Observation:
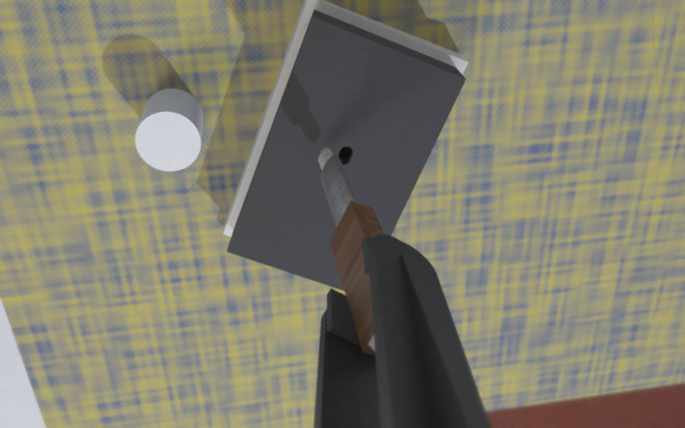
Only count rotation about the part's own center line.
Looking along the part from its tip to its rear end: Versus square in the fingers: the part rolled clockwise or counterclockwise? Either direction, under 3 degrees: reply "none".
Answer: Clockwise
